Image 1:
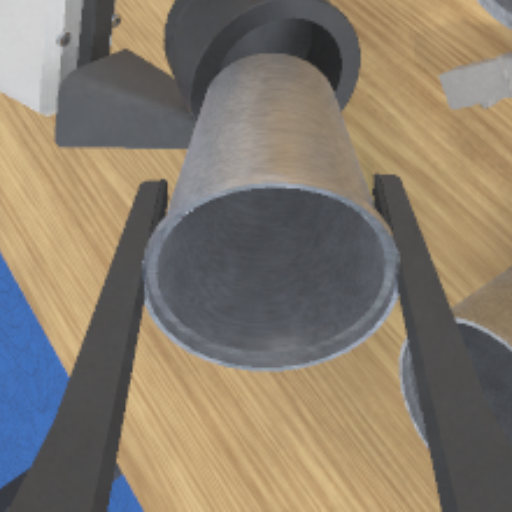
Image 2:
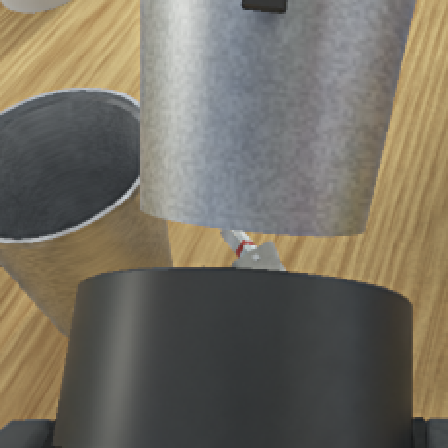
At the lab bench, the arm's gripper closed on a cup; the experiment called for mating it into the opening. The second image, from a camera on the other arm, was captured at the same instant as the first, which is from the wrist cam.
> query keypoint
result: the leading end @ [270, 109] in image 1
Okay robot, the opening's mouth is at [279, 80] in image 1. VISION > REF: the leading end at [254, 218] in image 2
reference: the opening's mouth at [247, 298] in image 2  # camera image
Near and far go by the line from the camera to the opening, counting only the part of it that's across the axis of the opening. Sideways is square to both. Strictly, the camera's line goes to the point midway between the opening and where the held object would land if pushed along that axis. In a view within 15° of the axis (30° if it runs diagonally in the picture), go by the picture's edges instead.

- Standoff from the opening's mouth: 10.3 mm
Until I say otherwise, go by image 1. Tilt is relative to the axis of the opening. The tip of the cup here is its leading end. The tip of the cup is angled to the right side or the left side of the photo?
It is angled to the right side.
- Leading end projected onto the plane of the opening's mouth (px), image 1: [255, 86]
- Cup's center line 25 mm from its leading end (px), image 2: [273, 44]
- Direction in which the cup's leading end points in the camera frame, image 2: [-0.11, 0.99, -0.06]
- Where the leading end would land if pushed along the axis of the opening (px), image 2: [248, 291]
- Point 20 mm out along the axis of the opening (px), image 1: [311, 125]
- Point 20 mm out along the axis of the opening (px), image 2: [257, 166]
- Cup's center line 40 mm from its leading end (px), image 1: [271, 245]
